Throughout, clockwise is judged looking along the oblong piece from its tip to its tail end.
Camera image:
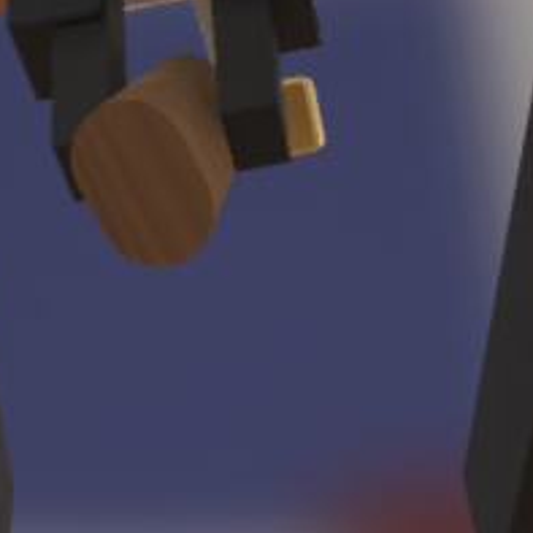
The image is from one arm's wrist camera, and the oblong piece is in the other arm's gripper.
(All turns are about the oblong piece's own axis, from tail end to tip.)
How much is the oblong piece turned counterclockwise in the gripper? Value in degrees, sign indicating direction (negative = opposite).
17

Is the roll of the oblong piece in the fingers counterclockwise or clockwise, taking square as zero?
Counterclockwise
